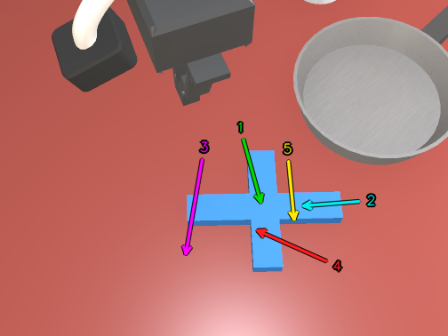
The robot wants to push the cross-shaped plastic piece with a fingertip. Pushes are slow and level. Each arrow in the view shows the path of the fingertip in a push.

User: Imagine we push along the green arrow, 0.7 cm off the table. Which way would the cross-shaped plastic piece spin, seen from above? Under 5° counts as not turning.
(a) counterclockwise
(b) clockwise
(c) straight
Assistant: c
